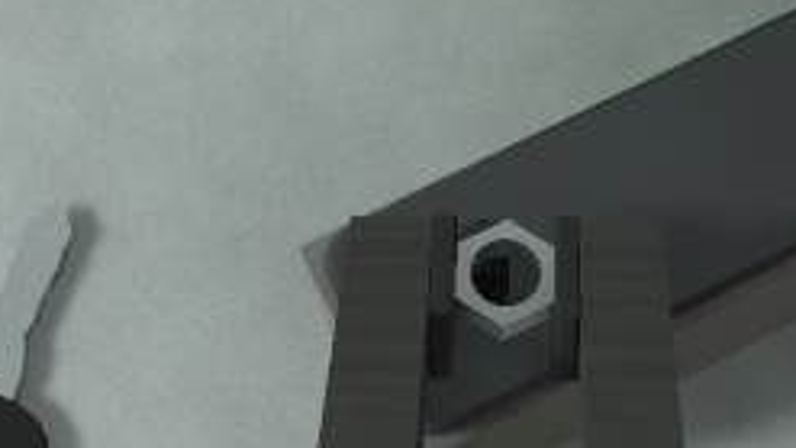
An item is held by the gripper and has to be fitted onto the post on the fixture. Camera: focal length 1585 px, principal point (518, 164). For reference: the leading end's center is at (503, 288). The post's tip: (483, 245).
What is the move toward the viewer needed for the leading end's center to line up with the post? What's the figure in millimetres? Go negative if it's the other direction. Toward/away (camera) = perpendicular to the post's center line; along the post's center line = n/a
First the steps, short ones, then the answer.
Leading end at (503, 288), post at (483, 245)
Gap along the axis ≈ 1.4 mm
Pushed straight on, it lands at (503, 292)
Its miss has a component of 47.3 px toward the viewer
Scale that way ≈ 9.38 px/mm
Offset = 47.3 / 9.38 = 5.0 mm
Answer: -5.0
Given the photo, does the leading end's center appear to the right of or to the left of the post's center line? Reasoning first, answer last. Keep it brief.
Leading end at (503, 288), post at (483, 245)
Gap along the axis ≈ 1.4 mm
Pushed straight on, it lands at (503, 292)
Its miss has a component of 20.1 px to the right
Scale that way ≈ 9.8 px/mm
Offset = 20.1 / 9.8 = 2.1 mm
Answer: right
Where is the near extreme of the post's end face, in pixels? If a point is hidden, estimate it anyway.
(483, 272)
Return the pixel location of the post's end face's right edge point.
(511, 245)
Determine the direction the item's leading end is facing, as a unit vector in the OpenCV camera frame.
[-0.05, 0.38, 0.92]
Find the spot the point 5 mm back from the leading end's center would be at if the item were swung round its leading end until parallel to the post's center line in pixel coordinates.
(503, 273)
